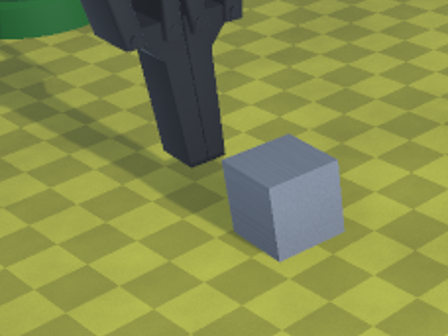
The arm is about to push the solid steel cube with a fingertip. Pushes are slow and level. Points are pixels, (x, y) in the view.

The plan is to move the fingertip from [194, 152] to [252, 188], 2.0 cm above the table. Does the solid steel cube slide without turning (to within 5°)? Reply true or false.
false
